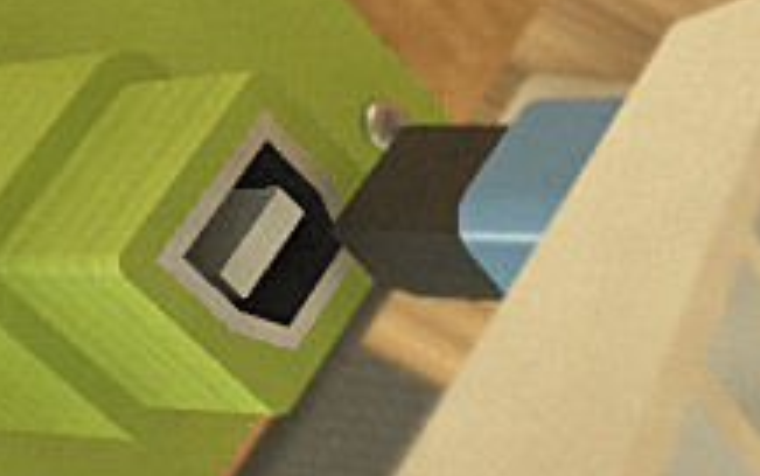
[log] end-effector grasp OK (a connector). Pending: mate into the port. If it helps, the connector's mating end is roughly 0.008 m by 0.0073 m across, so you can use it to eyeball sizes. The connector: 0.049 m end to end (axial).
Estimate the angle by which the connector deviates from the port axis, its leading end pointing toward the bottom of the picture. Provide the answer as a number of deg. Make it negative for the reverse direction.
-2
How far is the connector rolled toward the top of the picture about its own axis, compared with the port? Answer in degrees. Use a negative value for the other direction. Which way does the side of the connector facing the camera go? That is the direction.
1
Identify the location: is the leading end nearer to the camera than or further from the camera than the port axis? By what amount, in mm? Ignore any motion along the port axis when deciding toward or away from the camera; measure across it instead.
6 mm further
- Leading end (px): (400, 219)
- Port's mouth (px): (271, 242)
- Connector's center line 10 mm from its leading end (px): (520, 222)
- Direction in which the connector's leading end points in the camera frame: [-0.78, -0.01, 0.63]
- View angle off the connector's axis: 40°
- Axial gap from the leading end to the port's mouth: 3 mm
